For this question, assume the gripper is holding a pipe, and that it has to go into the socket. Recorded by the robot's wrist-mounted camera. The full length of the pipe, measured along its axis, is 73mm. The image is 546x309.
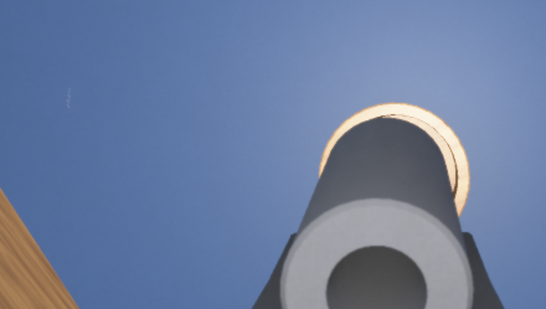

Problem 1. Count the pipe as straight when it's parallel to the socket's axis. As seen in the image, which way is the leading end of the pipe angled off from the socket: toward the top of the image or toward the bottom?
top
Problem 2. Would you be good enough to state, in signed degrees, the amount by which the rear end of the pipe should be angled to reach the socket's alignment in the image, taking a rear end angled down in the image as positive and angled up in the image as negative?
-10°
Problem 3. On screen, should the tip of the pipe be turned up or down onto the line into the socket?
down
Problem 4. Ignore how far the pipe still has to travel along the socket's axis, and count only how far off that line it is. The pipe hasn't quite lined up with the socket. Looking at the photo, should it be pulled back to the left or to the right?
It should be pulled back to the right.
